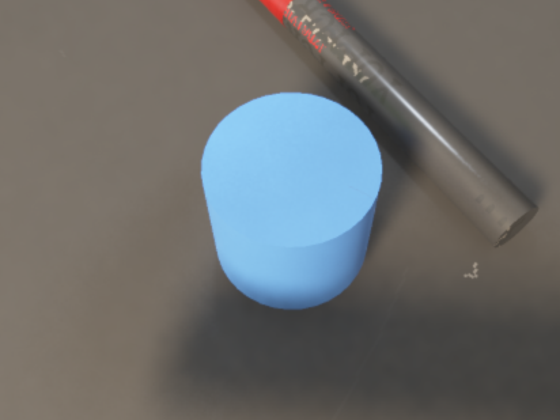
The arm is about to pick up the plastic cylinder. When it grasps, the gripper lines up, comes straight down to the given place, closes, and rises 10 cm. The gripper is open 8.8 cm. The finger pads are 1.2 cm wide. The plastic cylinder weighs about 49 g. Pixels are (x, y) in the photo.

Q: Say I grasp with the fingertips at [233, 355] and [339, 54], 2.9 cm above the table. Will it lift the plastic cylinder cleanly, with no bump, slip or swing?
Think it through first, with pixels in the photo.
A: Way in: clear.
The fingers overlap it by 1.0 cm from their tips.
Width at the pads: 4.1 cm
Once gripped, the pads press on it head-on.
Weight: about 49 g
Center of mass: [291, 203], 0.1 cm horizontally from the middle of where it's gripped
The pads can hold that.
Answer: Yes.
